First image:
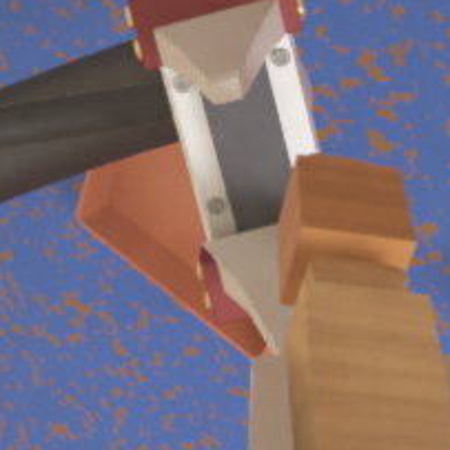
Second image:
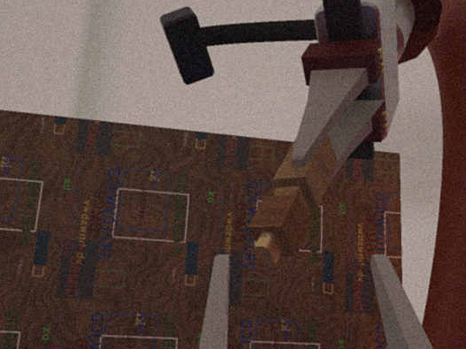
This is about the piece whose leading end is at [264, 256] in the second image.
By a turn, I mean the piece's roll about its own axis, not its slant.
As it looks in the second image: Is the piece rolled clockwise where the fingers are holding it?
No
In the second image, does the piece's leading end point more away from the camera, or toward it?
Toward
